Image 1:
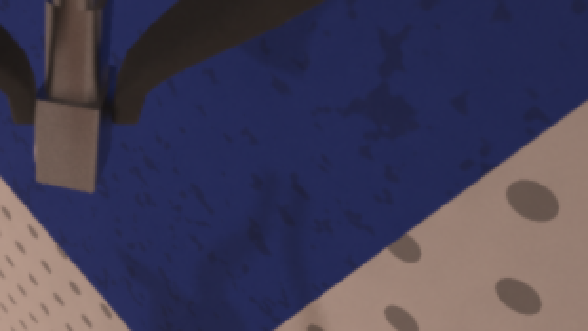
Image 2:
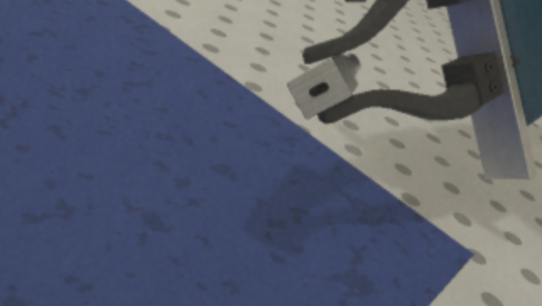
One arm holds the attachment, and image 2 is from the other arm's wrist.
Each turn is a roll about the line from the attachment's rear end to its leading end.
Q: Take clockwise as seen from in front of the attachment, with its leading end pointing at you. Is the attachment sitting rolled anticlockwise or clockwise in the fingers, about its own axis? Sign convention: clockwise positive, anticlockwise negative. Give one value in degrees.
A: -15

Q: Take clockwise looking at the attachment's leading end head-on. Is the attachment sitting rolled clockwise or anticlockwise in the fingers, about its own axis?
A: anticlockwise

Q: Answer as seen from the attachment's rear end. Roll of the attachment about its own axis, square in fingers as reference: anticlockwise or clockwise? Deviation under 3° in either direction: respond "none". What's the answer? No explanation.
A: clockwise
